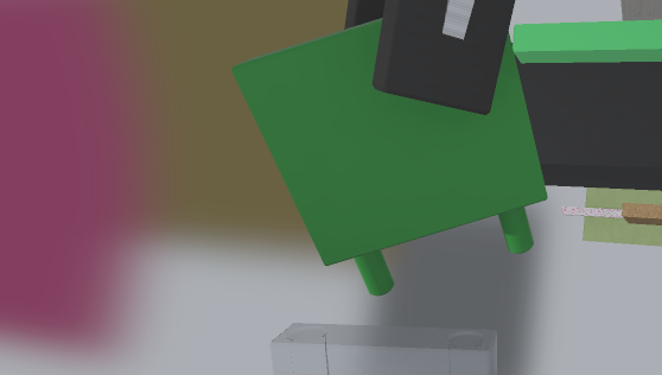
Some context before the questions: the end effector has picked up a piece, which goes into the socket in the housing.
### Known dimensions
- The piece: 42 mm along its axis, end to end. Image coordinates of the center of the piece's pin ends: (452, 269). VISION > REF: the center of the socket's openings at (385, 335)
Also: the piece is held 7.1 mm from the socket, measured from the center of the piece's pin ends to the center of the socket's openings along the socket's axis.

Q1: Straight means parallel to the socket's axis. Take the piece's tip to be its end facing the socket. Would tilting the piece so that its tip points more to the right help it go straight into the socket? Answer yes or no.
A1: no
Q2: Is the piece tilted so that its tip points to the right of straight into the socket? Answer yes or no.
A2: yes
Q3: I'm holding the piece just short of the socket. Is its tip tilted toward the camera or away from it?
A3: Away from the camera.
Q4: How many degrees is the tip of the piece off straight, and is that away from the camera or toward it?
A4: 11°, away from the camera
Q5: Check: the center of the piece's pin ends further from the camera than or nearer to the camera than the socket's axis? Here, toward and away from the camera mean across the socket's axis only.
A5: Further
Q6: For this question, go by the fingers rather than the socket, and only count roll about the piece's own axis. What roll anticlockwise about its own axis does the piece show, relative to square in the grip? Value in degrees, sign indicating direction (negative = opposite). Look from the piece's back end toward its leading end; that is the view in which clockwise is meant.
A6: -20
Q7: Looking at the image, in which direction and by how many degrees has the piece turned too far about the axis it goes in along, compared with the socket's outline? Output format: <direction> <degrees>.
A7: counterclockwise 12
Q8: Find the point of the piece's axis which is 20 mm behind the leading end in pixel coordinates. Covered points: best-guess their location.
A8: (415, 166)
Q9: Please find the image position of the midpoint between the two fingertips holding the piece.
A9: (407, 94)
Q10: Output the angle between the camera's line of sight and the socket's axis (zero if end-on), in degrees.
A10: 68°
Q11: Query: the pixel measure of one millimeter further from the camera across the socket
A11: 2.4
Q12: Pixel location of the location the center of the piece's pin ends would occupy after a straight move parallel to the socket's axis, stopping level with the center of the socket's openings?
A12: (453, 306)
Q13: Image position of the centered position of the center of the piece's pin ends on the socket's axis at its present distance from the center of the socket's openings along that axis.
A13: (382, 294)
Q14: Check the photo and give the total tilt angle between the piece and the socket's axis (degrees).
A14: 20°
